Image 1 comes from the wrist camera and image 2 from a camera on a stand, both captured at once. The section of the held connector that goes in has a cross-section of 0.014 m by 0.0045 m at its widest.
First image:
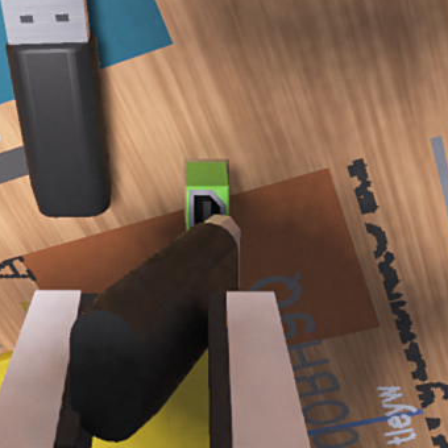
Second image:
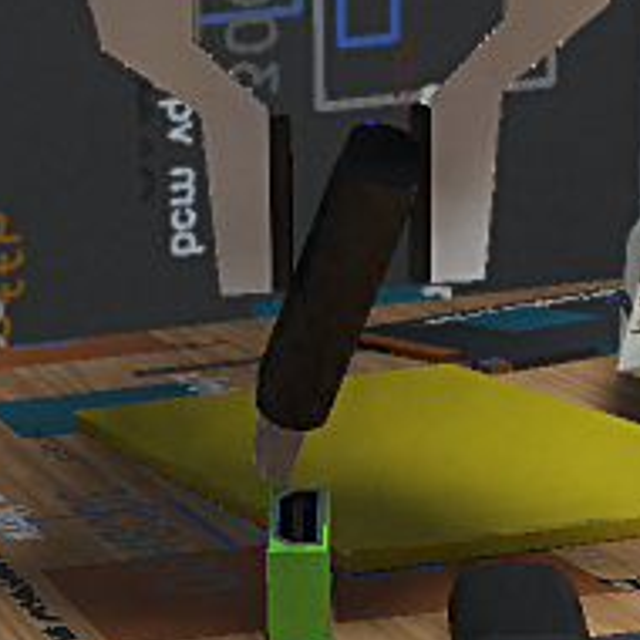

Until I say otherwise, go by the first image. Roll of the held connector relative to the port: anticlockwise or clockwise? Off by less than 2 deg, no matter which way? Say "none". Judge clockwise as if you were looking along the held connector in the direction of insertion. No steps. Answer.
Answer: none
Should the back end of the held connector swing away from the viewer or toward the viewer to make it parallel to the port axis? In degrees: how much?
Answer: 9 deg away
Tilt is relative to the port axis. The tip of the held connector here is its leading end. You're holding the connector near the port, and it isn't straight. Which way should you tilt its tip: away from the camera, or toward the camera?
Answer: toward
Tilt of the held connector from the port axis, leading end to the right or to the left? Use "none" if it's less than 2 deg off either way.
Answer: Right
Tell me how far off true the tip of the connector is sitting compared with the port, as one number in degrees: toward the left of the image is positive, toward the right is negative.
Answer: -18°
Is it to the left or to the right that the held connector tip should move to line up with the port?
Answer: Left
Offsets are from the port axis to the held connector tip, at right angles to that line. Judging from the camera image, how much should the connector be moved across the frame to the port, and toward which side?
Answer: 3 mm toward the left
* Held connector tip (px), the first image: [227, 256]
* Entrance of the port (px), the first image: [207, 231]
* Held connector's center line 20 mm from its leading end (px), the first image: [186, 296]
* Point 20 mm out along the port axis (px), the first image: [208, 283]
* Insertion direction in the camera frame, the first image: [0.07, -0.26, 0.96]
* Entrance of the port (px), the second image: [297, 516]
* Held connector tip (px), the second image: [270, 450]
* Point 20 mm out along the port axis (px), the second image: [294, 381]
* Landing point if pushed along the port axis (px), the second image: [272, 517]
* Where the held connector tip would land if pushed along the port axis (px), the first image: [225, 232]
